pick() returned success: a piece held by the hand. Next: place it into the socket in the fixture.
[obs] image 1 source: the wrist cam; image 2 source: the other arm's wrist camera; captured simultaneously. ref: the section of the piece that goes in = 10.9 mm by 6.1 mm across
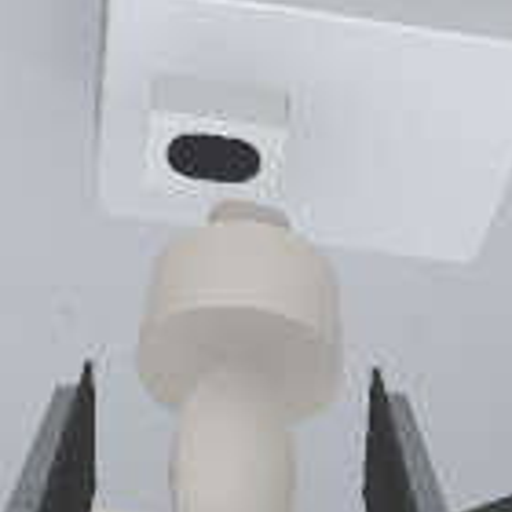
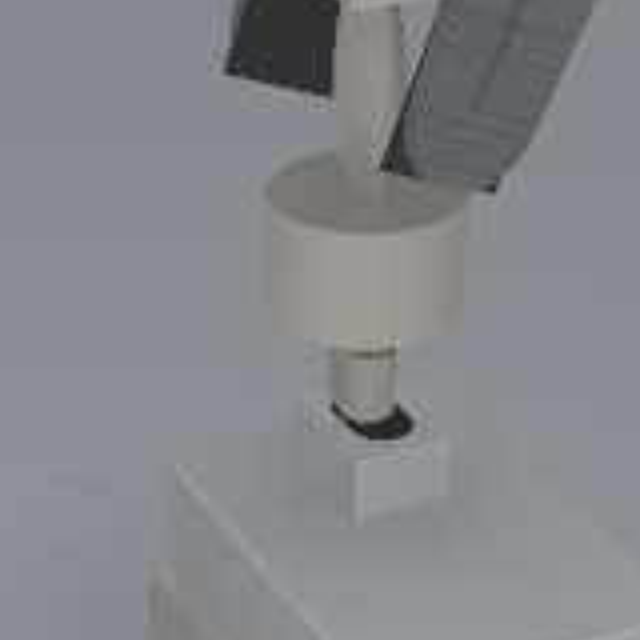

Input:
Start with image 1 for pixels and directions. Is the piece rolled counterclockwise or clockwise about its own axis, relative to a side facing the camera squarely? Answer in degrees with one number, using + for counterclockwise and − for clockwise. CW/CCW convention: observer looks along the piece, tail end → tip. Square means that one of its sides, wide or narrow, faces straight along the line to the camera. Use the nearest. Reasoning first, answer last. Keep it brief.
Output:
Across its tip, its midline runs from (211, 209) to (285, 228)
Square to the camera, that would run from (210, 216) to (287, 221)
So it's rolled about 14° clockwise
=> -14
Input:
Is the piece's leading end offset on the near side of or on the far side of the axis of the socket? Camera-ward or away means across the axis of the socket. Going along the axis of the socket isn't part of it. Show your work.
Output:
Image 1: tip at (248, 219), socket at (213, 158)
Image 2: tip at (360, 401), socket at (372, 415)
Let g be the gap along the axis, d the offset away from image 1's camera, and s the offset to the right in image 1
s ≈ 5.3 mm
In image 1 it looks 7.5 mm out along the axis: 0.63 g + 0.77 d - 0.02 s = 7.5
In image 2 it looks 1.6 mm out along the axis: 0.88 g - 0.26 d - 0.4 s = 1.6
Solving: g = 5.8 mm, d = 5.2 mm
=> far side
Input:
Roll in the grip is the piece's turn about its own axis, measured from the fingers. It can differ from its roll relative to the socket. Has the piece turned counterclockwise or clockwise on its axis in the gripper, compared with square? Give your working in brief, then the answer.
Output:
Across its tip, its midline runs from (211, 209) to (285, 228)
Square in the fingers, that would run from (210, 217) to (287, 220)
So it's rolled about 15° clockwise
=> clockwise
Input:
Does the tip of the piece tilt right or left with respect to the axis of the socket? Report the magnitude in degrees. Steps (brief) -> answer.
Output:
Tip at (248, 219)
30 mm back along its center line: (237, 402)
If it were straight, that would be at (238, 402)
The difference has a component of 1.7 px left
At about 9.09 px/mm, that's 1.7 / 9.09 = 0.2 mm
Its tail end leans asin(0.2 / 30) = 0° that way
=> 0°
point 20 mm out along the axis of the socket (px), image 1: (202, 265)
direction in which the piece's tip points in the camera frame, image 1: [0.04, -0.65, 0.76]
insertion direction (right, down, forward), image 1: [0.03, -0.65, 0.76]
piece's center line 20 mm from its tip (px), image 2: (365, 239)
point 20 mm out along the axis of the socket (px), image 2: (378, 260)
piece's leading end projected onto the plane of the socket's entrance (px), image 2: (359, 444)
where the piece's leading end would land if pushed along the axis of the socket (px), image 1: (250, 190)
